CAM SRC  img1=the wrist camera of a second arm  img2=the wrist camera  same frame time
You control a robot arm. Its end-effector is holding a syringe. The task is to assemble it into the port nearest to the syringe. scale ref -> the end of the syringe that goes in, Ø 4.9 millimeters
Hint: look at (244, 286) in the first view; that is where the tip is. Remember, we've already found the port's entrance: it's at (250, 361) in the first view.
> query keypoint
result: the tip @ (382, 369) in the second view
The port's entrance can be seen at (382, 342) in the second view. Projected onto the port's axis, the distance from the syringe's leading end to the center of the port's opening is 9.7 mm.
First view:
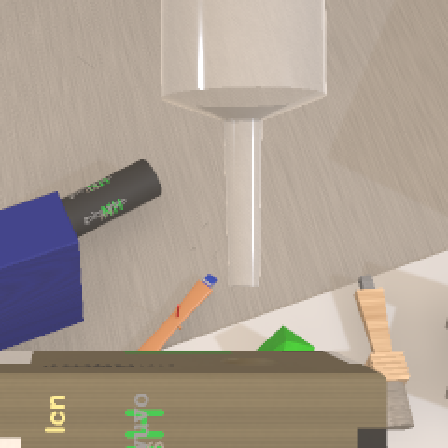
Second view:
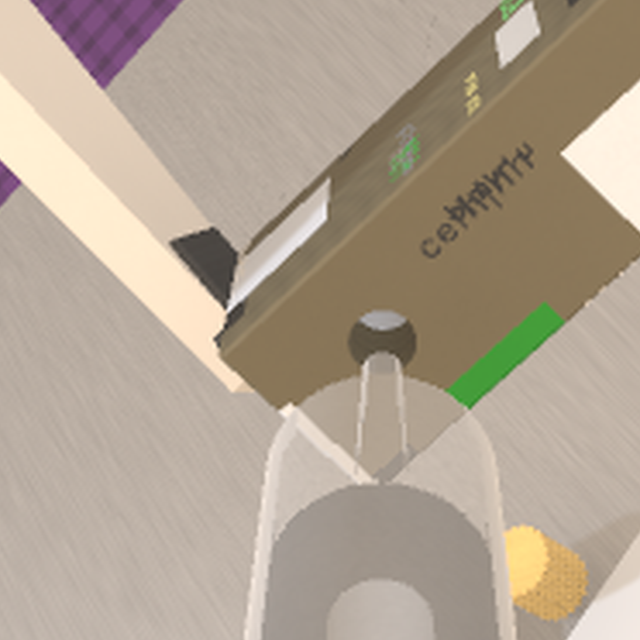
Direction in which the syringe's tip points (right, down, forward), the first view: [0.00, 1.00, -0.05]
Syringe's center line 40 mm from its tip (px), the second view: (380, 568)
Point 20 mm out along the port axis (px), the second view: (381, 424)
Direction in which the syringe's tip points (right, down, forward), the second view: [0.01, -0.28, 0.96]
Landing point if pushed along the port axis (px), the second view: (382, 332)
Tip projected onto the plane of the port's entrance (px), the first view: (244, 362)
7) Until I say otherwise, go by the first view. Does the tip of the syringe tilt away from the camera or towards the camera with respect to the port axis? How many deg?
0°
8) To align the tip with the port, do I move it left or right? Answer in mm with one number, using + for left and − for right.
-0.7
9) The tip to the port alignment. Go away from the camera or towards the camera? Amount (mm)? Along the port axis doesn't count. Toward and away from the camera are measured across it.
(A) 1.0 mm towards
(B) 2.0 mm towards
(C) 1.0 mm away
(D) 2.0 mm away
C
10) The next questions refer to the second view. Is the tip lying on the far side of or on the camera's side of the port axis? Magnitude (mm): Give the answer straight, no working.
Camera's side, 1.2 mm
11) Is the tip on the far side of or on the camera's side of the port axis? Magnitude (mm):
Camera's side, 1.2 mm
